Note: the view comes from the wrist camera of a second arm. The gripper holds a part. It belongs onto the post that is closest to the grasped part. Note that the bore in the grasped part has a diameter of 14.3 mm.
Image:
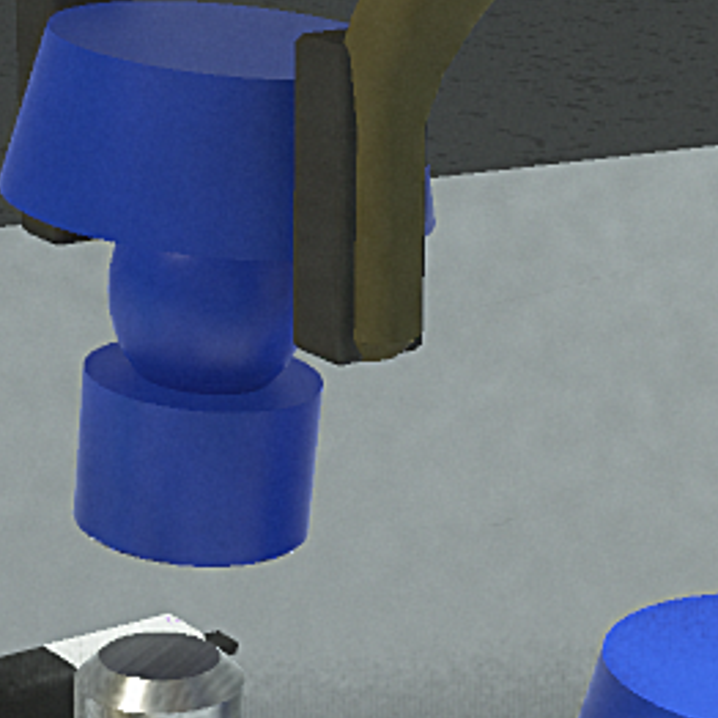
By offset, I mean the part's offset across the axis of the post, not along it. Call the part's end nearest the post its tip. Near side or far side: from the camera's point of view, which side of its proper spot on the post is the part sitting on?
Far side
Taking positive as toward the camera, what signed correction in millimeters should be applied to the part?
+11 mm
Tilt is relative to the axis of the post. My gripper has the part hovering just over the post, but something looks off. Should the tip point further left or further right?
Further right.
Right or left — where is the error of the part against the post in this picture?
Right
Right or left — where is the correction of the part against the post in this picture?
Left
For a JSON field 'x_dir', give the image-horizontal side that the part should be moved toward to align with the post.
left
